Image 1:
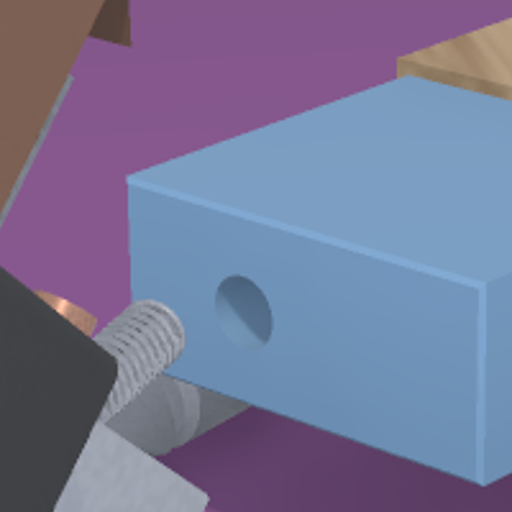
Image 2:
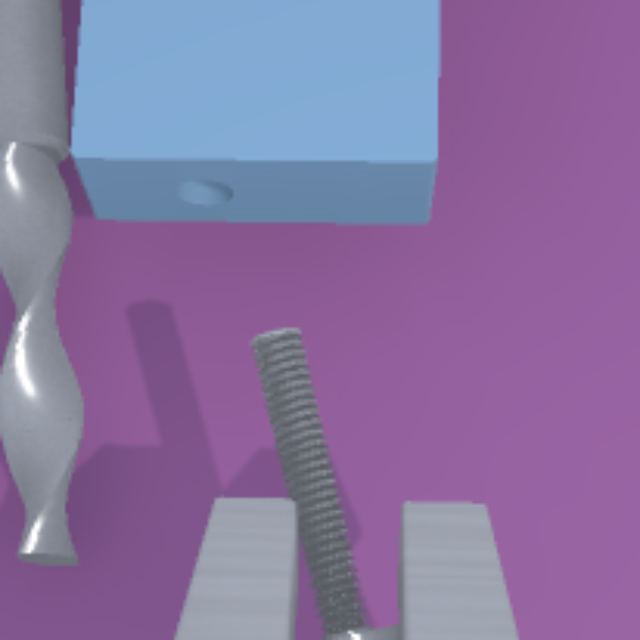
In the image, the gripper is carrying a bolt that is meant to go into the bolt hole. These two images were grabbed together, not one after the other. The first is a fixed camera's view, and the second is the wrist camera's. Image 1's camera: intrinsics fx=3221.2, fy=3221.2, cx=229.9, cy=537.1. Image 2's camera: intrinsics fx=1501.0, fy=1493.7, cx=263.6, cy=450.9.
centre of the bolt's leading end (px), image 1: (156, 329)

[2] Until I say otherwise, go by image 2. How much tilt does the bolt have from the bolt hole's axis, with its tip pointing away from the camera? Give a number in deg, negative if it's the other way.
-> -5

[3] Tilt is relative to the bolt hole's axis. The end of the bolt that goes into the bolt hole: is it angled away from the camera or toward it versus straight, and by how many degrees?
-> Toward the camera, 5°
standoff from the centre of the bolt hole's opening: 21 mm
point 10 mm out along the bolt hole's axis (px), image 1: (165, 345)
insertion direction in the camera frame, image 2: [0.04, -0.97, 0.26]

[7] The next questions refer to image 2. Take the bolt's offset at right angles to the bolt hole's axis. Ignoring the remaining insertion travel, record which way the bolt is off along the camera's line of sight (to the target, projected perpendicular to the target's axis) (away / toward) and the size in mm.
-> Toward, 8 mm

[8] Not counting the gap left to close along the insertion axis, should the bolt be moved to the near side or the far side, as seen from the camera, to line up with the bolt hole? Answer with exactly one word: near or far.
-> far
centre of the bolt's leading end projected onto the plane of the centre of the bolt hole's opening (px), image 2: (281, 167)
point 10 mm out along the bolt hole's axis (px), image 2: (200, 270)
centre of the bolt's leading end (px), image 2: (275, 335)
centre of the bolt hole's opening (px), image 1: (243, 313)
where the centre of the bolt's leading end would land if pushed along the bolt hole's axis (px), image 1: (322, 262)

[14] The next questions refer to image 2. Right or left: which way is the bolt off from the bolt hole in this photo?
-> It's off to the right.
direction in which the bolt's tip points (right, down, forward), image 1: [0.47, -0.48, 0.74]
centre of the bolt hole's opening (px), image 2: (204, 192)

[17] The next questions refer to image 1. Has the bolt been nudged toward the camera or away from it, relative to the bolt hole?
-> Toward it
